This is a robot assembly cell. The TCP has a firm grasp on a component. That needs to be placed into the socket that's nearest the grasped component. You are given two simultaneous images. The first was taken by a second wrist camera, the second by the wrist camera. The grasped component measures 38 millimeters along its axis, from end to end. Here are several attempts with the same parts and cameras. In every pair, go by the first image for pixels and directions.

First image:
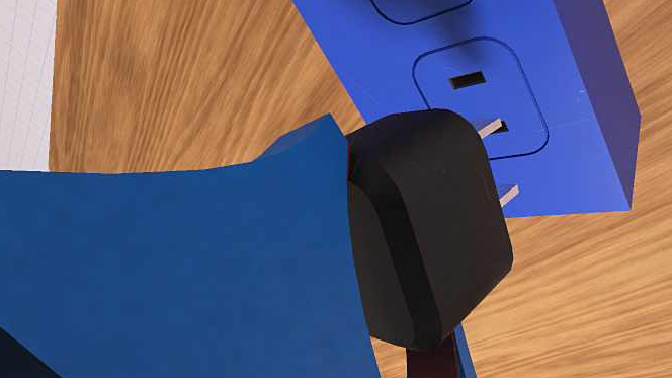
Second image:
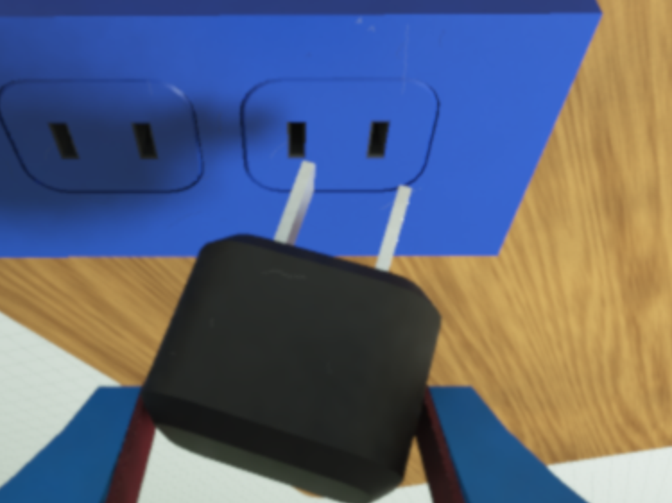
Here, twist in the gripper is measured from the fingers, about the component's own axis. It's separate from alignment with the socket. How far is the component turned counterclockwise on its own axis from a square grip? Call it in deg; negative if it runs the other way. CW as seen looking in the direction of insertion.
+1.8
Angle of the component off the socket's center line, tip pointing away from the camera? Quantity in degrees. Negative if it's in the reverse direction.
+6.8
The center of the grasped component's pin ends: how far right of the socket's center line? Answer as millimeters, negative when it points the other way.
+6.9
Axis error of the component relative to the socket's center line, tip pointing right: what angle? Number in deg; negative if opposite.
+20.0
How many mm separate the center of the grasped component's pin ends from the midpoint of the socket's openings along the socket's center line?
17.1 mm

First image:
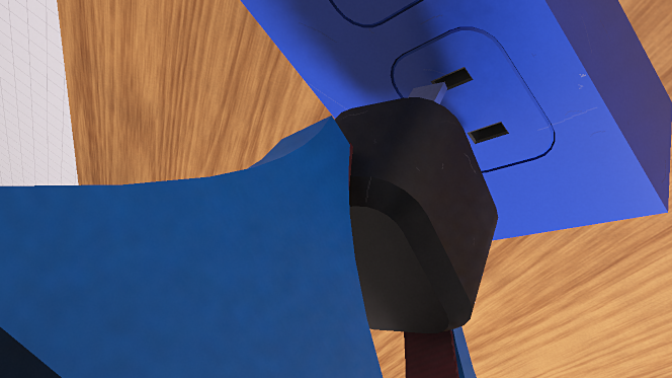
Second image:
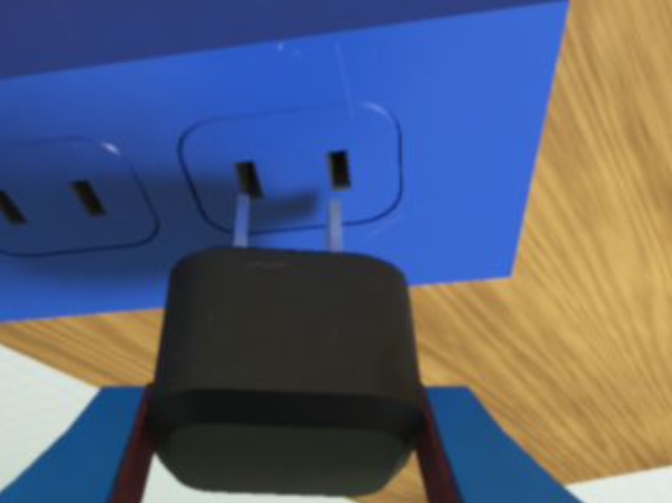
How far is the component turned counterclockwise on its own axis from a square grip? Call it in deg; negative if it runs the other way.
-3.6
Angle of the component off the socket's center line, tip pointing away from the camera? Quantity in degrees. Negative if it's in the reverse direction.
+3.3
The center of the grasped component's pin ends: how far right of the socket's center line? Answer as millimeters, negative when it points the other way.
-3.6
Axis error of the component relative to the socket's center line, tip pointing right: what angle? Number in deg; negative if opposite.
-2.1
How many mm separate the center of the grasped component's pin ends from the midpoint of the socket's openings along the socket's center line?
2.6 mm

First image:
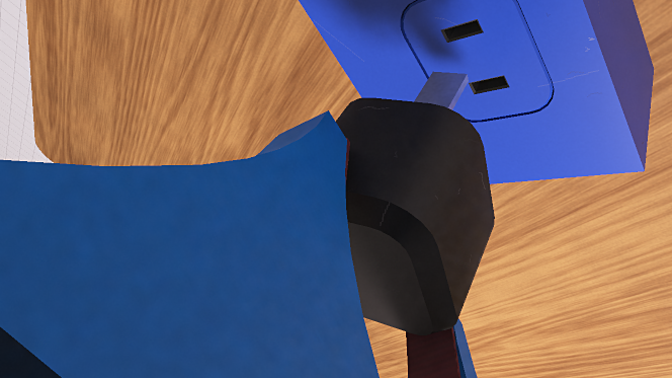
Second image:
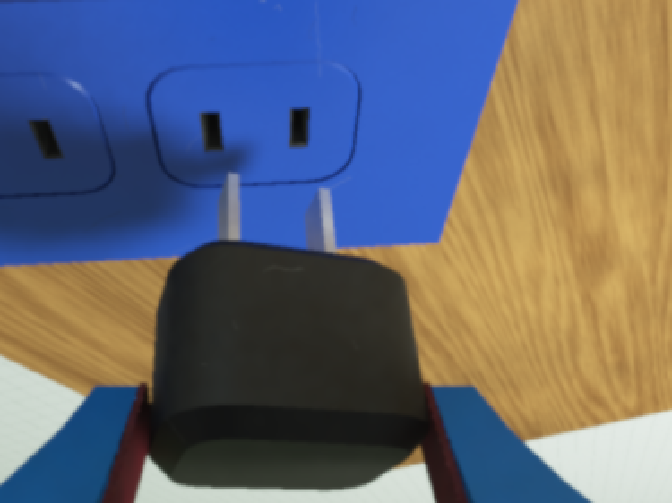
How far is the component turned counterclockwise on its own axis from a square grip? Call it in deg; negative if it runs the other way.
-17.3
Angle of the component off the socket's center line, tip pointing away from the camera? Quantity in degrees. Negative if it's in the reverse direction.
-1.0
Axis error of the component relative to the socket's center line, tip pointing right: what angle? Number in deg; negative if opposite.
+2.2
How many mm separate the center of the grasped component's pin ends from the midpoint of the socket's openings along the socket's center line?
11.1 mm

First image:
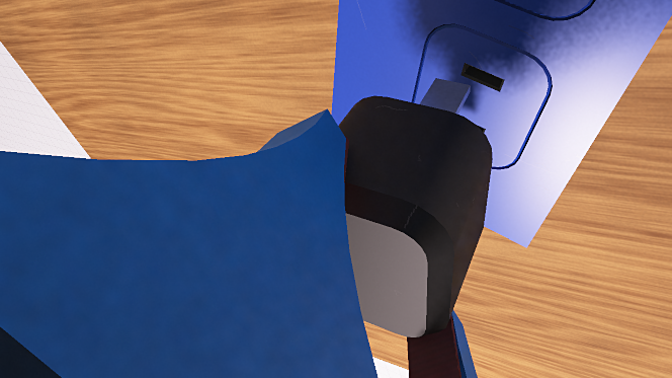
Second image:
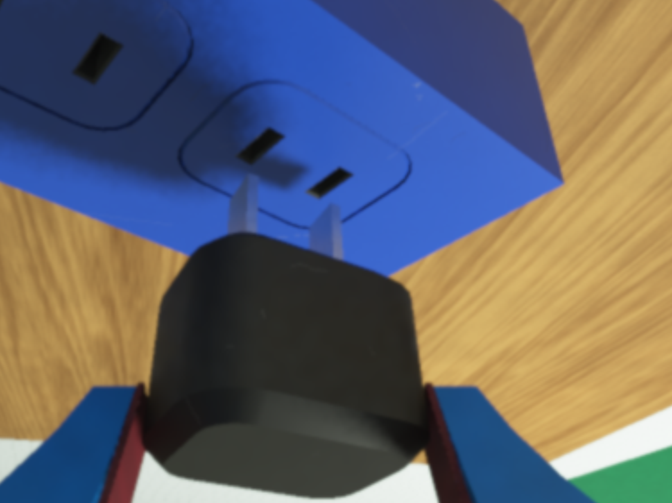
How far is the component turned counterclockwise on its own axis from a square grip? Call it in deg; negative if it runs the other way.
-27.7
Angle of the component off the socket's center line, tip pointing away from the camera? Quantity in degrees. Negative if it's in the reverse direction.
+3.5
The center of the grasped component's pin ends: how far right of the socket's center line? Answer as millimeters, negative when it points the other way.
-2.4
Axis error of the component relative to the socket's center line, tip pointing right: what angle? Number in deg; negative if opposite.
-3.4
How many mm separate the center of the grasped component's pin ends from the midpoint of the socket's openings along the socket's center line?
4.8 mm

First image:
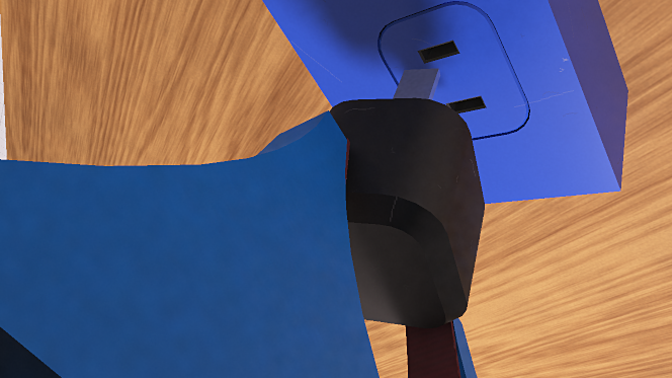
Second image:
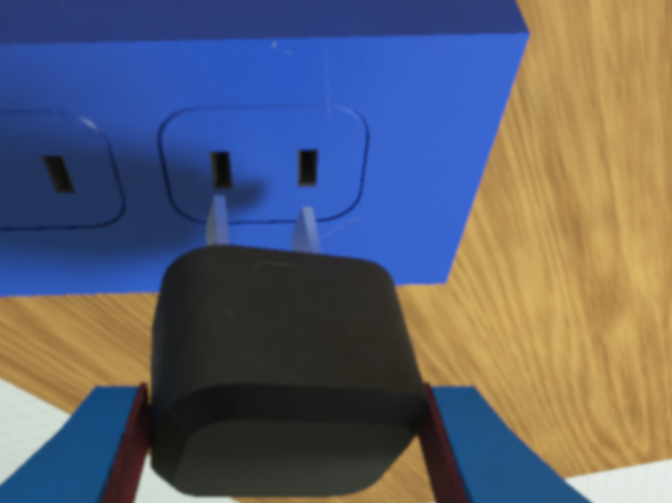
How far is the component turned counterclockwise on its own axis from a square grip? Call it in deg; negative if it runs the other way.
-15.8
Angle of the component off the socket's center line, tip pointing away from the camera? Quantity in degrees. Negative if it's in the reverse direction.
-0.5
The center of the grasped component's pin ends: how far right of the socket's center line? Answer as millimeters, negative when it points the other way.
-2.1
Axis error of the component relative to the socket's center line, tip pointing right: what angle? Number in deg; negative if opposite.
-6.0
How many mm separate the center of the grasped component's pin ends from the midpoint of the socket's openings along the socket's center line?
7.2 mm
